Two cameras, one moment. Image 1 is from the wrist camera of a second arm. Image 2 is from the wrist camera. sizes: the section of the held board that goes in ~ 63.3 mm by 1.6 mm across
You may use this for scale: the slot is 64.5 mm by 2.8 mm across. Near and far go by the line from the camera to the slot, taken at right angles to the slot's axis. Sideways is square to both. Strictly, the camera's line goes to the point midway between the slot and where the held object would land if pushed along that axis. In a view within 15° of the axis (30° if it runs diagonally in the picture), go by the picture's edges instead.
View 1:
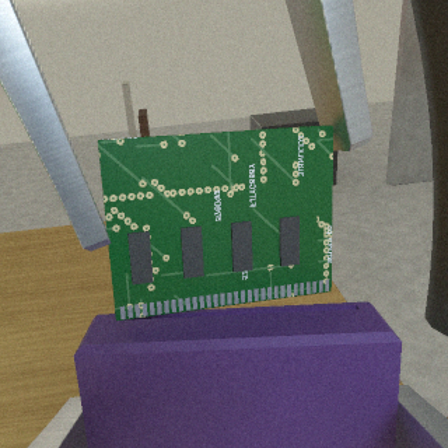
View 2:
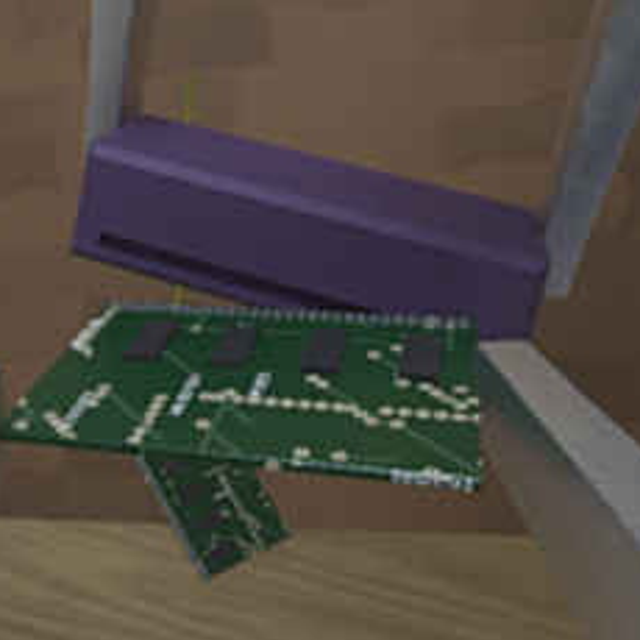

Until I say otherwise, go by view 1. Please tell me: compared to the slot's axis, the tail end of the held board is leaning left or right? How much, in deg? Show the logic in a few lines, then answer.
Leading end at (227, 305)
30 mm back along its center line: (223, 200)
If it were straight, that would be at (222, 201)
The difference has a component of 0.8 px right
At about 3.75 px/mm, that's 0.8 / 3.75 = 0.2 mm
Its tail end leans asin(0.2 / 30) = 0° that way
Answer: 0 degrees

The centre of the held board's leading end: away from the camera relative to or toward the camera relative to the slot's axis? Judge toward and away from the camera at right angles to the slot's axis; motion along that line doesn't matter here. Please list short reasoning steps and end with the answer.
View 1: leading end at (227, 305), slot at (239, 312)
View 2: leading end at (282, 313), slot at (269, 288)
Let g be the gap along the axis, d the offset away from view 1's camera, and s the offset to the right in view 1
s ≈ -3.3 mm
In view 1 it looks 2.2 mm out along the axis: 0.91 g + 0.42 d + 0.01 s = 2.2
In view 2 it looks 2.7 mm out along the axis: 0.35 g + 0.91 d + 0.21 s = 2.7
Solving: g = 0.9 mm, d = 3.4 mm
Answer: Away

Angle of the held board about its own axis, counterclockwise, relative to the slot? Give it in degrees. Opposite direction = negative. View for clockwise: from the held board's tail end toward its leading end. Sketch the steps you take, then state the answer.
Across its leading end, its midline runs from (120, 319) to (326, 291)
Matched to the slot, that would run from (121, 309) to (336, 300)
So it's rolled about 15° counterclockwise
Answer: 15

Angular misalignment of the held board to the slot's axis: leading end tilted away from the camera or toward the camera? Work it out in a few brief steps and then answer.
If it were straight, the held board would be seen about 66° from end-on
It's seen about 69° from end-on
Its tail end leans 69 - 66 = 3° away from the camera, so its leading end points toward the camera
Answer: Toward

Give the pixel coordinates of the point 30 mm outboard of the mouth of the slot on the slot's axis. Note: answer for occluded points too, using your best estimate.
(235, 206)

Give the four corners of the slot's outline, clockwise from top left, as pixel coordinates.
(125, 315), (356, 304), (359, 309), (124, 320)

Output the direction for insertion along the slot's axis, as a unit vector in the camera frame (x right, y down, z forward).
[0.07, 0.95, 0.30]

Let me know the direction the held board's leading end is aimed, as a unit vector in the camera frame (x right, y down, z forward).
[0.06, 0.97, 0.24]

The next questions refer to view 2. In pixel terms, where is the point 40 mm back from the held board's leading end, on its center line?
(229, 428)

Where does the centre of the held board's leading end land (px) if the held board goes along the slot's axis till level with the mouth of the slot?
(283, 311)

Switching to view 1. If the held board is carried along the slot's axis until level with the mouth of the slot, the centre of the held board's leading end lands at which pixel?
(227, 308)
